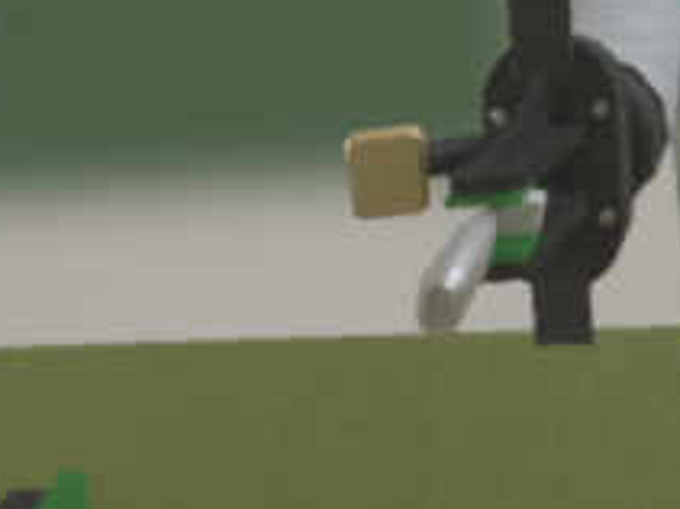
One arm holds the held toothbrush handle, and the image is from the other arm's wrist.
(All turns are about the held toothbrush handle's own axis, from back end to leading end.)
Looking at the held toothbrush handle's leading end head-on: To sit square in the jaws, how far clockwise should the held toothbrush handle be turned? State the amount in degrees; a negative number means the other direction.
-16
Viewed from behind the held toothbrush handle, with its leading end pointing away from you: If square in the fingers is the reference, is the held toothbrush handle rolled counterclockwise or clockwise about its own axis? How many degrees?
counterclockwise, 16°
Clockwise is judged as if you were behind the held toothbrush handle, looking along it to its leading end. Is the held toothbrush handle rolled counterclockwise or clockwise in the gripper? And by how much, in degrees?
counterclockwise, 16°
